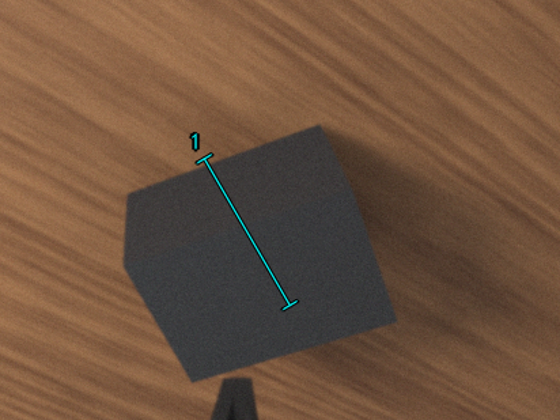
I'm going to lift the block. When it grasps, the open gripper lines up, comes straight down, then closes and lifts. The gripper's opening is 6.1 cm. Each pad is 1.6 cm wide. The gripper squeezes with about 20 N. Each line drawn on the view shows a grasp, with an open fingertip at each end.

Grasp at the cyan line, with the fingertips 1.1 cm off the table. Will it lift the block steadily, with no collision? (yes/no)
yes
